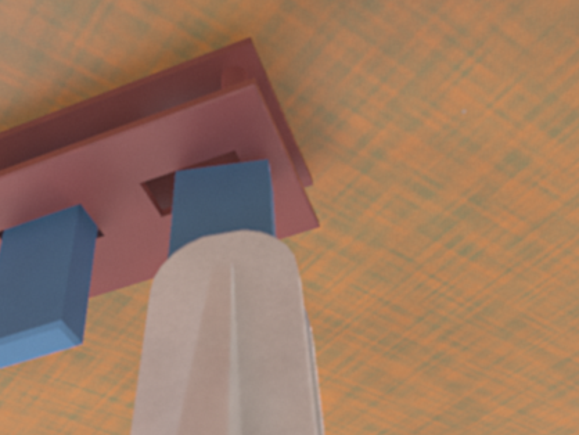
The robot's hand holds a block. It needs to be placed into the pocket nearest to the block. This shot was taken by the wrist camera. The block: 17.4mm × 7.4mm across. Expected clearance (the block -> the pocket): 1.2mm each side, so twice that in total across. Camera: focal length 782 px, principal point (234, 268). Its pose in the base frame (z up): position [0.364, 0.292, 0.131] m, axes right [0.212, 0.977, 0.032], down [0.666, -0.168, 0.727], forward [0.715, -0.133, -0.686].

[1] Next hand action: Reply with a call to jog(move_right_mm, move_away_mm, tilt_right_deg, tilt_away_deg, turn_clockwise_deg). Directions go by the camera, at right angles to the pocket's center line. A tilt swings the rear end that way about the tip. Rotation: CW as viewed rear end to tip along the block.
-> jog(-5.4, 1.9, 2, 5, -13)

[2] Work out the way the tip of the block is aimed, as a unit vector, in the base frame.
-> [0.09, 0.01, -1.00]

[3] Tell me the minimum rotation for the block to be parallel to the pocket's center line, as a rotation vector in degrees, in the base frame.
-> [-1, 5, 0]

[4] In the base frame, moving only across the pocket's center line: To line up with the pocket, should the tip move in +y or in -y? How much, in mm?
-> -y, 5.7 mm

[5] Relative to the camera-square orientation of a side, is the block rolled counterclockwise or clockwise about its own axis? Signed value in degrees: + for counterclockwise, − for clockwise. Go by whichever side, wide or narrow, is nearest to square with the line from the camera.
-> 10
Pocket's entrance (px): (196, 185)
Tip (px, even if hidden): (225, 178)
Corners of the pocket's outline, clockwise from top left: (139, 183), (235, 150), (254, 186), (161, 217)
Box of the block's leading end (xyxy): [181, 160, 268, 195]
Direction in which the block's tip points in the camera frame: [0.00, -0.67, 0.75]
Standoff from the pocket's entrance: 0.5 mm
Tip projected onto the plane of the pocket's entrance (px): (225, 176)
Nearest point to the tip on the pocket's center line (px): (196, 186)
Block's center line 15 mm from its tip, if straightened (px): (227, 233)
